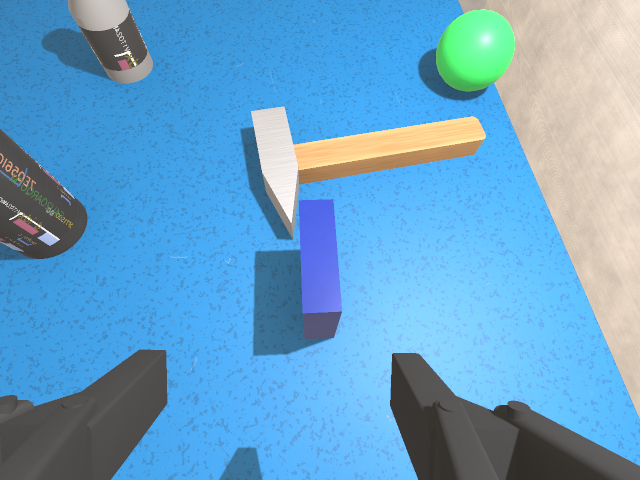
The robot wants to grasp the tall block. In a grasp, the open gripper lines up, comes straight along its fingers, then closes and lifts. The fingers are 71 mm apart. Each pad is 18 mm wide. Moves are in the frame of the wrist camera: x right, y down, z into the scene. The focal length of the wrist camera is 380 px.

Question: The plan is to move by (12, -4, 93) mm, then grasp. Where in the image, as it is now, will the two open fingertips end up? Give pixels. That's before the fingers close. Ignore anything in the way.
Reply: (255, 310) and (382, 312)

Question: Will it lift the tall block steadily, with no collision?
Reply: Yes

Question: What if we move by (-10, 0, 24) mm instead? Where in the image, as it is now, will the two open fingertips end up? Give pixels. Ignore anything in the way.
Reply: (164, 354) and (351, 357)

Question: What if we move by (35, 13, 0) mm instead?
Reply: (277, 419) and (500, 421)

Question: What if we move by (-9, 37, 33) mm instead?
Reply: (177, 439) and (353, 441)

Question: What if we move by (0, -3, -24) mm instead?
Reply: (128, 398) and (408, 401)

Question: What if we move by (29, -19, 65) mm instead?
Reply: (280, 290) and (425, 293)

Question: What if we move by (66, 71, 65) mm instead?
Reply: (355, 475) and (500, 476)

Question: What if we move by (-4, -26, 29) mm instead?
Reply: (185, 284) and (365, 287)
